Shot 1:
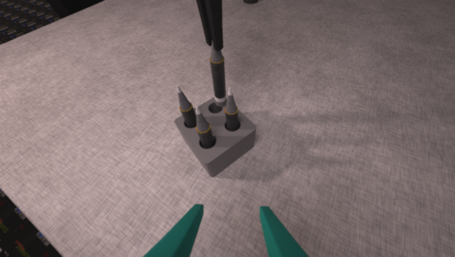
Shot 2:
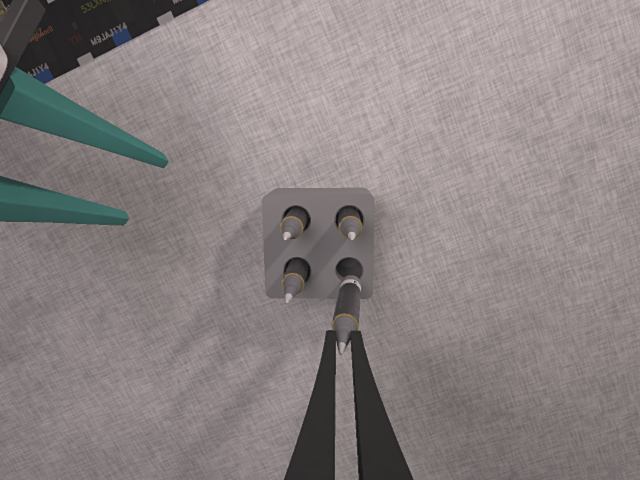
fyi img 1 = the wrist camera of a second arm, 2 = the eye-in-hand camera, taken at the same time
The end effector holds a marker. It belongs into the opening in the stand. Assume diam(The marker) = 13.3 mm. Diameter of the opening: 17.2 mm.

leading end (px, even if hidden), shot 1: (220, 102)
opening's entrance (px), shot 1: (215, 107)
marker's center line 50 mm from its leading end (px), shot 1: (218, 70)
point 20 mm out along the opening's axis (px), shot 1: (213, 95)
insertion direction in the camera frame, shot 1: [0.04, 0.59, 0.81]
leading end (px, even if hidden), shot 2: (351, 284)
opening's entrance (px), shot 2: (348, 271)
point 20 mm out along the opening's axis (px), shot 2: (349, 280)
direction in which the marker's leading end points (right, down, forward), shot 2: [0.12, -0.21, 0.97]
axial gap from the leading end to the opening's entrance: 1 mm
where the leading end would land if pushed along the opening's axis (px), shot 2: (351, 284)
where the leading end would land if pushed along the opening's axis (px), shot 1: (221, 103)
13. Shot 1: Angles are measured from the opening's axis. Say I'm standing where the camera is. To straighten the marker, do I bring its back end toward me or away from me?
Away
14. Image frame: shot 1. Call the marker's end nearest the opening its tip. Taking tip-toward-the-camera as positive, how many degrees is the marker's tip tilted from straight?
-4.1 degrees
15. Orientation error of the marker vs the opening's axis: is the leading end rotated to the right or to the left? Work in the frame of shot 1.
left
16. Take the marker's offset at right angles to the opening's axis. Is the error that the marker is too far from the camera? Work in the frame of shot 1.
Yes
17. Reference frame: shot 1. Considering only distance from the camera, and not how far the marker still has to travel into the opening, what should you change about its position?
Move it closer to the camera
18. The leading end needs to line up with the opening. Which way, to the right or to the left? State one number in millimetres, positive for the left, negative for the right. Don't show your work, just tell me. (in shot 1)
7
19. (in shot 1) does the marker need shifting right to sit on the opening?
no
